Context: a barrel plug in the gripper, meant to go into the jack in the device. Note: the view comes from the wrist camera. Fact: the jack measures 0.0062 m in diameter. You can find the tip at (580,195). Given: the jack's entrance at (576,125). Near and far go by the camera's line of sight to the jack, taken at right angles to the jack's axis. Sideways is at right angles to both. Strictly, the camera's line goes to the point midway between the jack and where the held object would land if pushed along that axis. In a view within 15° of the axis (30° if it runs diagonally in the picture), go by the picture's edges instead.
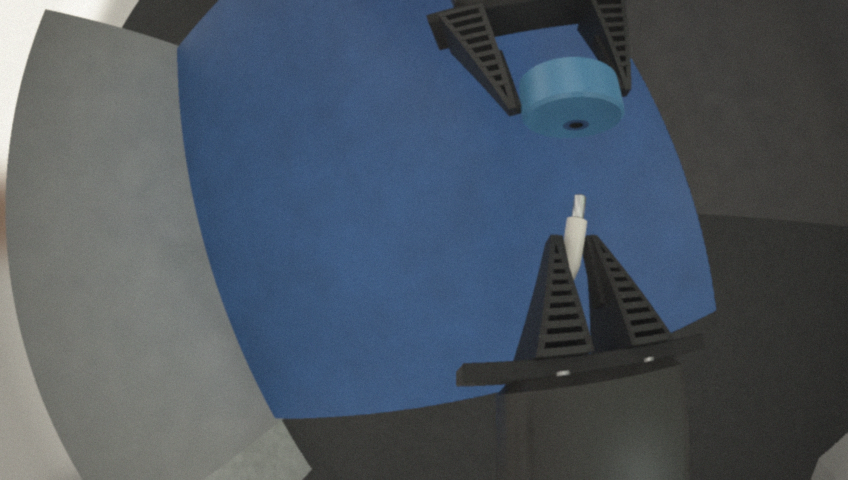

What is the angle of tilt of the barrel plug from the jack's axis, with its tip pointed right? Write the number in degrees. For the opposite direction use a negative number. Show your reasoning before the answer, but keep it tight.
Tip at (580,195)
30 mm back along its center line: (569,265)
If it were straight, that would be at (582,267)
The difference has a component of 12.9 px left
At about 2.37 px/mm, that's 12.9 / 2.37 = 5.4 mm
Its tail end leans asin(5.4 / 30) = 10° that way, so its tip points right
Answer: 10
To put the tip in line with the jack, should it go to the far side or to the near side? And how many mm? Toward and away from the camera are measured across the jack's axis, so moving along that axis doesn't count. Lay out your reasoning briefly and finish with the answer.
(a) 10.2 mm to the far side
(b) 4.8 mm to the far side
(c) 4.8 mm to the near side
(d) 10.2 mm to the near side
Tip at (580,195), jack at (576,125)
Gap along the axis ≈ 27.4 mm
Pushed straight in, it lands at (574,134)
Its miss has a component of 9.0 px to the far side
Scale that way ≈ 0.88 px/mm
Offset = 9.0 / 0.88 = 10.2 mm
Answer: d
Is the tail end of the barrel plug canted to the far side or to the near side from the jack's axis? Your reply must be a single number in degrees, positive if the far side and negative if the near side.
-9
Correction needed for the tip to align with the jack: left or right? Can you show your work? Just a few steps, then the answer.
Tip at (580,195), jack at (576,125)
Gap along the axis ≈ 27.4 mm
Pushed straight in, it lands at (574,134)
Its miss has a component of 3.3 px left
Scale that way ≈ 2.27 px/mm
Offset = 3.3 / 2.27 = 1.5 mm
Answer: Right
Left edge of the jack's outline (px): (568,125)
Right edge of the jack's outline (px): (583,124)
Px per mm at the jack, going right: 2.3
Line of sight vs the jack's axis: 67 degrees
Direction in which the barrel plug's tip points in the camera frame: [0.24, -0.96, 0.12]
